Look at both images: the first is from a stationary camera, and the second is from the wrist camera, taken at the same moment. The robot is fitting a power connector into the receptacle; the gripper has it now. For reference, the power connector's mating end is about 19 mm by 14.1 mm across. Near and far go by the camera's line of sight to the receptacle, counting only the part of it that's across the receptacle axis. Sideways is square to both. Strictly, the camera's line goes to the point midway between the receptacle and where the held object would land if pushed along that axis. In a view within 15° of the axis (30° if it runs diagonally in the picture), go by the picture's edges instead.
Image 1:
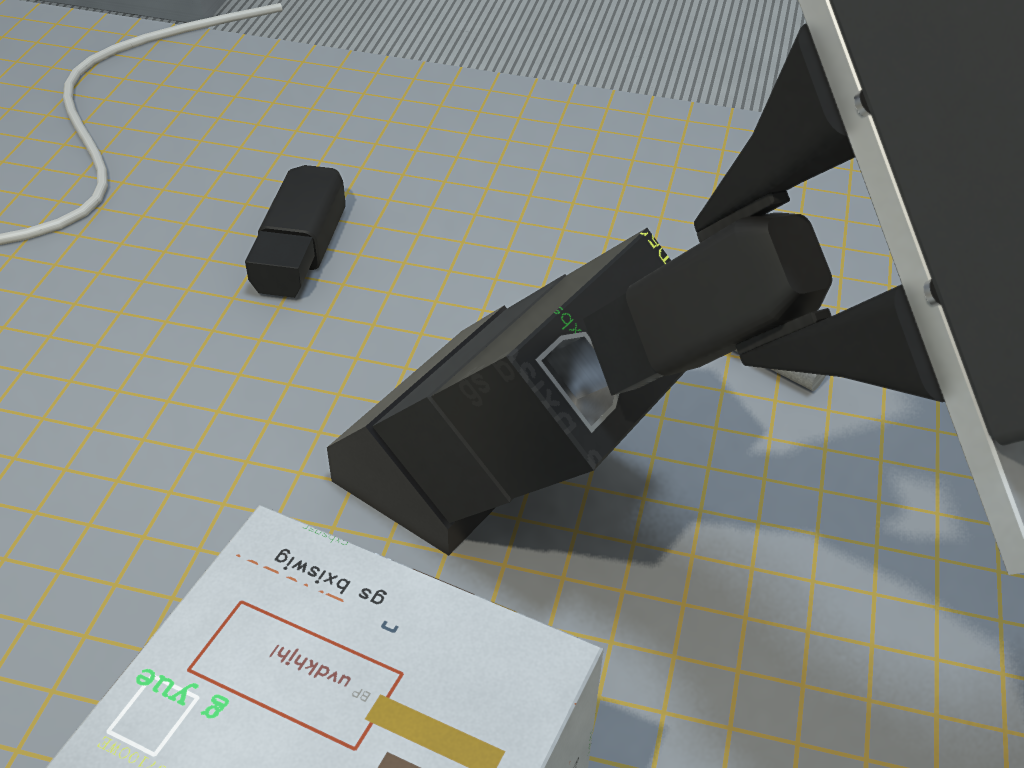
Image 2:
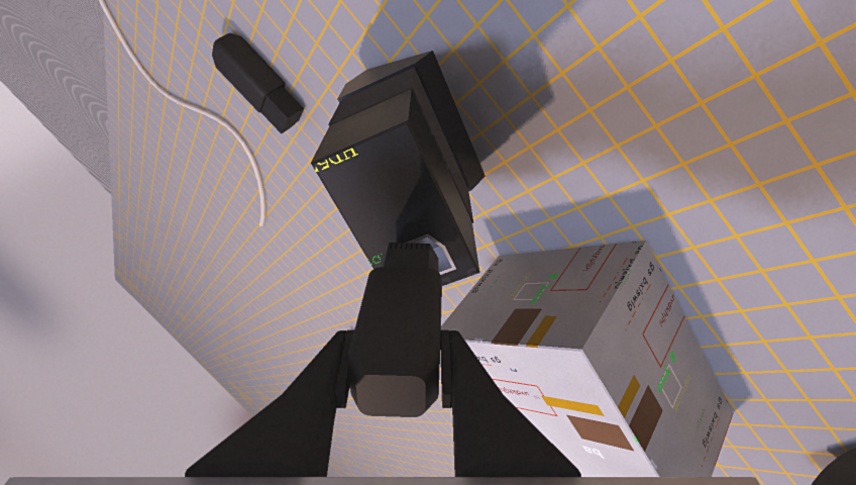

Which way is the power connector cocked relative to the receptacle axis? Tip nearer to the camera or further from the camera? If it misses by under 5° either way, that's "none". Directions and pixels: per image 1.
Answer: none
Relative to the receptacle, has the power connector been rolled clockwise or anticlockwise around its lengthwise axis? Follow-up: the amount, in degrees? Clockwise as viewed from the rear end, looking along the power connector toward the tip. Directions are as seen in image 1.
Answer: 24° clockwise
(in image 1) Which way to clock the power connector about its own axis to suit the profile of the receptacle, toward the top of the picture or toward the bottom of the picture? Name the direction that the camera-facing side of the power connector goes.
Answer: down
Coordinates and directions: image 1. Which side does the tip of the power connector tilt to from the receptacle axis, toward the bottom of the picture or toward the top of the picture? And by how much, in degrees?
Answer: 2° down
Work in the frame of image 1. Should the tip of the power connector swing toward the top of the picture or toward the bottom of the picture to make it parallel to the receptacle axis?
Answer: up
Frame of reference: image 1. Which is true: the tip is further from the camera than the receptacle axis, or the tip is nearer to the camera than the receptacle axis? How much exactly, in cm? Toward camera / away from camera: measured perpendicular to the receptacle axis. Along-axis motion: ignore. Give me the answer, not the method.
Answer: 0.6 cm further
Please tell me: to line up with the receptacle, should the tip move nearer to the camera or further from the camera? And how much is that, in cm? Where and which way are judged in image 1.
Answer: 0.6 cm nearer
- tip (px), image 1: (618, 352)
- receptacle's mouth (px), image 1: (584, 376)
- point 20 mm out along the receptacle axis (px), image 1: (635, 352)
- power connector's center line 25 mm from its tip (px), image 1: (687, 314)
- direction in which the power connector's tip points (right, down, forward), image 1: [-0.53, 0.30, 0.79]
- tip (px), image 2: (409, 261)
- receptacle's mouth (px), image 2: (418, 260)
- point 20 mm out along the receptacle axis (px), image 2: (416, 295)
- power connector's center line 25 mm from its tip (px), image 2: (403, 306)
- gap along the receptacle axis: 0.9 cm
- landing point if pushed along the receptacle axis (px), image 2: (410, 247)
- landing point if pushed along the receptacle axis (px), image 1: (597, 362)
